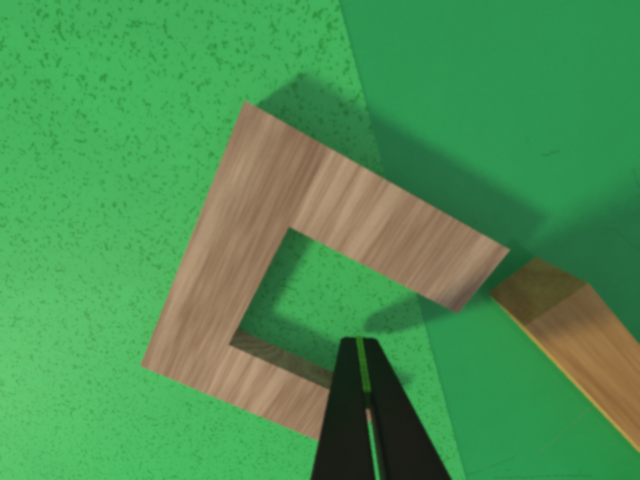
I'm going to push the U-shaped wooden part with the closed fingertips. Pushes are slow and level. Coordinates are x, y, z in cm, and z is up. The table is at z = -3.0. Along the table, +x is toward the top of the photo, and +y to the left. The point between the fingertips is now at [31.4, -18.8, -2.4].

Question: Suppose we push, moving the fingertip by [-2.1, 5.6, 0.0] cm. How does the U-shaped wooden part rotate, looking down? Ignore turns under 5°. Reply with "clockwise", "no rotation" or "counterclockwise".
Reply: clockwise
